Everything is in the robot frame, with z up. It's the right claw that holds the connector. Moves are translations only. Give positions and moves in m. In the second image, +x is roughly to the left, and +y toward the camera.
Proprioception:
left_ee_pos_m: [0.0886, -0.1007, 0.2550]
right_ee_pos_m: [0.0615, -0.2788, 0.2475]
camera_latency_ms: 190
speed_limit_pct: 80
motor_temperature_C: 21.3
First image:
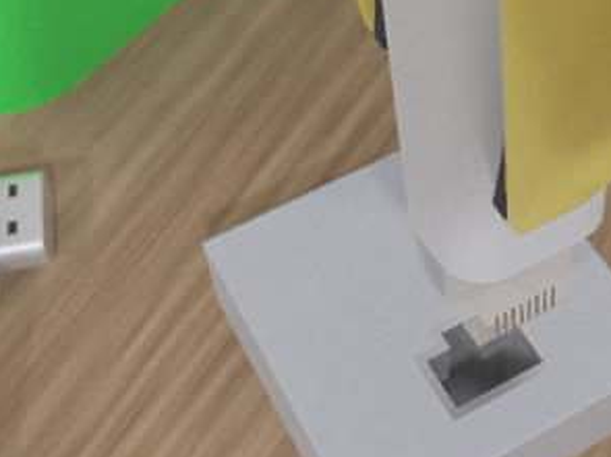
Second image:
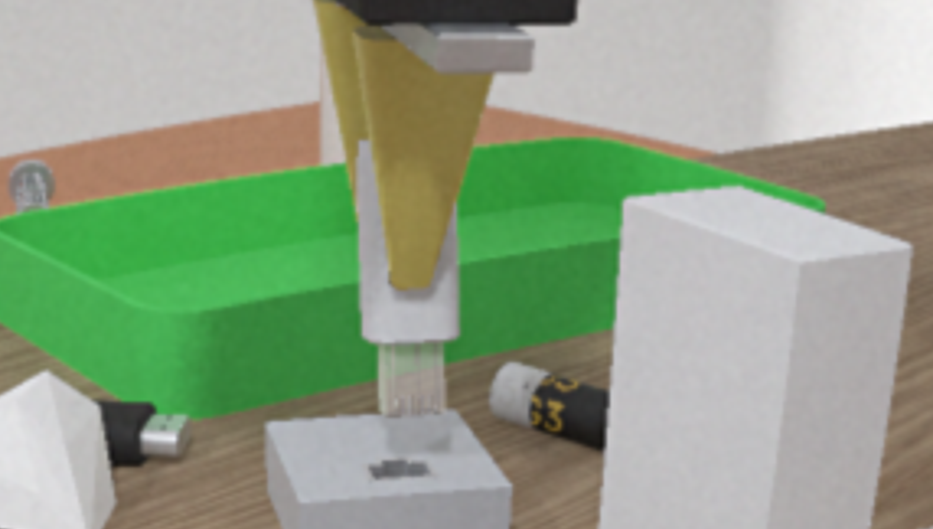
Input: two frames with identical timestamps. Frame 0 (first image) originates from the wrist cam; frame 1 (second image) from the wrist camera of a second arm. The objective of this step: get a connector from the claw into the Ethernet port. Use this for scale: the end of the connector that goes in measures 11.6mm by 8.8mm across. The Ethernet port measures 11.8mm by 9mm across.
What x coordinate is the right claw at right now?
0.0615
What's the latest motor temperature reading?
21.3 C
